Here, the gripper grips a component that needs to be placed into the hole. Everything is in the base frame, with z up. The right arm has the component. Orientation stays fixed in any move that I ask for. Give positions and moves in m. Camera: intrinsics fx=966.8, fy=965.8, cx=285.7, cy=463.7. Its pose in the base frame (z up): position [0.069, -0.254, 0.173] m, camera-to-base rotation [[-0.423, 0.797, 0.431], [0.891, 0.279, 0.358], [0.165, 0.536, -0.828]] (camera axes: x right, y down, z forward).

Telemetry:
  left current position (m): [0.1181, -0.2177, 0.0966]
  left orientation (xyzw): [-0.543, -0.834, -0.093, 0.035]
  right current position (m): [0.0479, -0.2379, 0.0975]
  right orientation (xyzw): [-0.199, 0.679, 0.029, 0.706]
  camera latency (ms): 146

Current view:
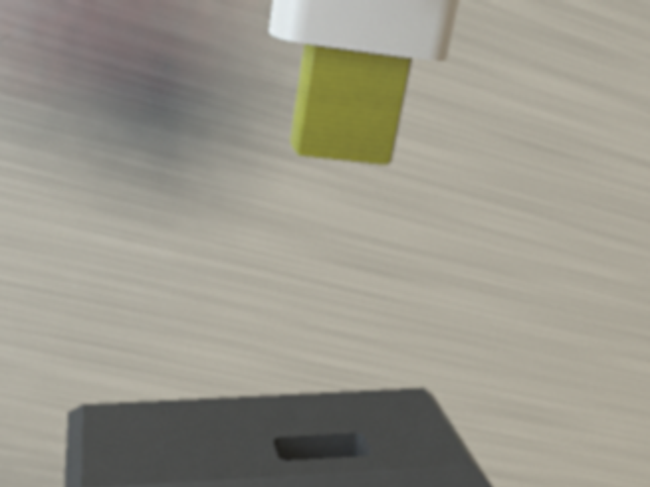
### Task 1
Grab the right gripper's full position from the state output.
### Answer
[0.0479, -0.2379, 0.0975]
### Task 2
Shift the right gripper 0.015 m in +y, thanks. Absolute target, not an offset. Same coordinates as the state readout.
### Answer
[0.0479, -0.2229, 0.0975]
